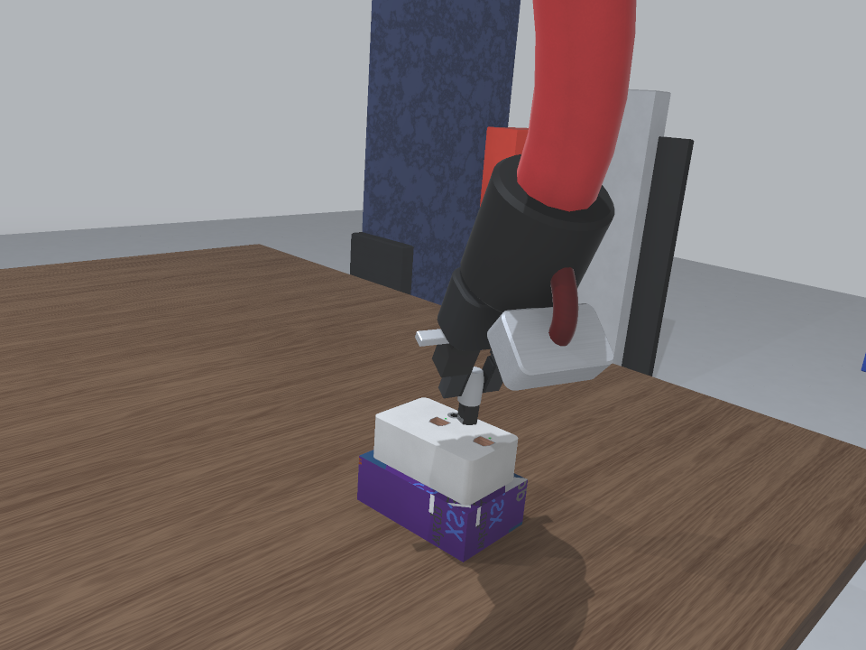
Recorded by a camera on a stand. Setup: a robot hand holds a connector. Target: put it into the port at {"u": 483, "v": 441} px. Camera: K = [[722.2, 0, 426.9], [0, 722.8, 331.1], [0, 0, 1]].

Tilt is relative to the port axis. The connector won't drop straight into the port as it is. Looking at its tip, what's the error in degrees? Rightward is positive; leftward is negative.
-3°

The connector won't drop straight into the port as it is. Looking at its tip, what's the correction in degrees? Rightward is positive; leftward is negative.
+3°

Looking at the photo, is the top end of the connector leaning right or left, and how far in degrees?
Right, 3°

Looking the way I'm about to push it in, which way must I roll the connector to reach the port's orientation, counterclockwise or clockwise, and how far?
Counterclockwise, 22°.

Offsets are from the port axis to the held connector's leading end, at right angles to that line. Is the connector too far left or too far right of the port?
left

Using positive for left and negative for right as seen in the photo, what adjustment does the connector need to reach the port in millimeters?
-13.6 mm

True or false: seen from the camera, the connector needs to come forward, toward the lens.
False
